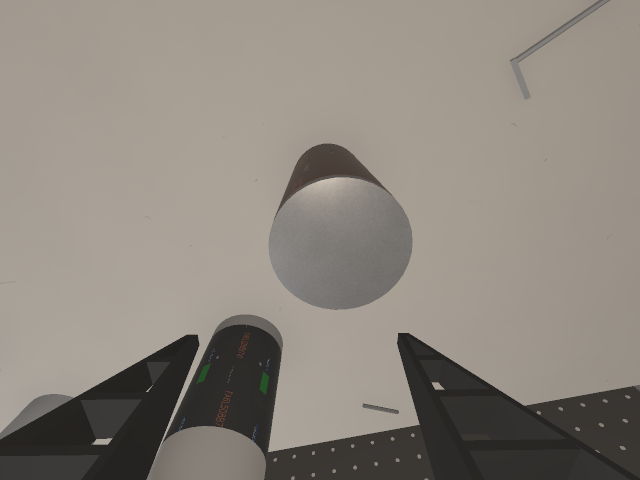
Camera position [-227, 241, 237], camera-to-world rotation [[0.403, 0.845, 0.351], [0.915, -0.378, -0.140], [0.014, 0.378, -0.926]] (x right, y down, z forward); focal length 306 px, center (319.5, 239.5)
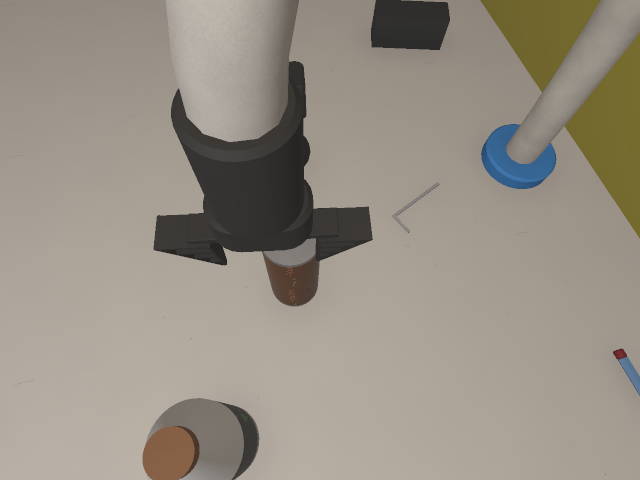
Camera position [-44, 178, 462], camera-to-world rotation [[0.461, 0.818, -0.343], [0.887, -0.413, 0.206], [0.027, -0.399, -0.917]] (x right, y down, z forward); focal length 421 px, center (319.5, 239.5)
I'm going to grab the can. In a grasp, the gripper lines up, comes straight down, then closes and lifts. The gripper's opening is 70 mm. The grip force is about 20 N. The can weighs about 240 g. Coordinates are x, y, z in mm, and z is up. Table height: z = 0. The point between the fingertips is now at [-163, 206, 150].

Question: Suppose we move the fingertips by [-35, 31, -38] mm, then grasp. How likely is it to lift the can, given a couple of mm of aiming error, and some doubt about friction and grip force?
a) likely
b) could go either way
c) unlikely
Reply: b

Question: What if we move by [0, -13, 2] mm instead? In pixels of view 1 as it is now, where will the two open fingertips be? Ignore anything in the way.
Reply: [163, 356] and [362, 354]

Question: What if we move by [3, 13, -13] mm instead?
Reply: [243, 311] and [422, 310]
